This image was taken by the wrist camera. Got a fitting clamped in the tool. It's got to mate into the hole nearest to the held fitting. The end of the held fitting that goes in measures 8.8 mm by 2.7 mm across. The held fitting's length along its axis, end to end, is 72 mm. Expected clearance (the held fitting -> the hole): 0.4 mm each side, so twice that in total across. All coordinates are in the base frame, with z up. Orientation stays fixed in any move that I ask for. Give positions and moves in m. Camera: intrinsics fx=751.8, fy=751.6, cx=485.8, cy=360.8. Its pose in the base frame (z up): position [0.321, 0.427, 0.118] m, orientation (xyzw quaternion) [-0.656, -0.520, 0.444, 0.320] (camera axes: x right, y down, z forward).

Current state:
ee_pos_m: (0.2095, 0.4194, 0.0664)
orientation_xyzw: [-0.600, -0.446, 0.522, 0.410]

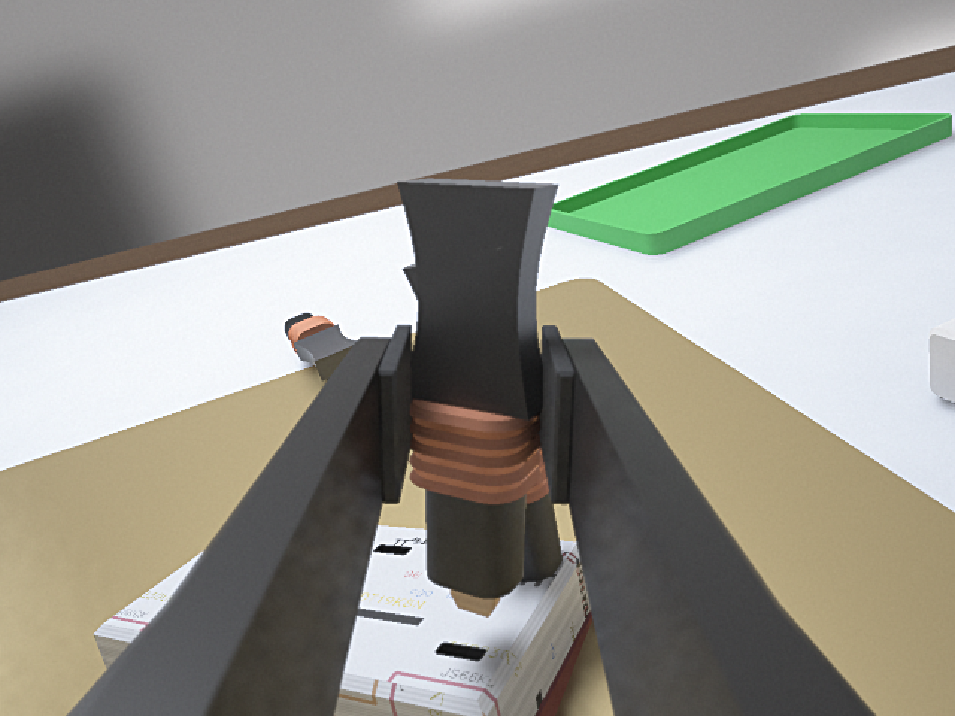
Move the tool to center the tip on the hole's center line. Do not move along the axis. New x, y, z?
(0.2092, 0.4153, 0.0667)
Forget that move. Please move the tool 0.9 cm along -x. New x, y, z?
(0.2005, 0.4194, 0.0664)
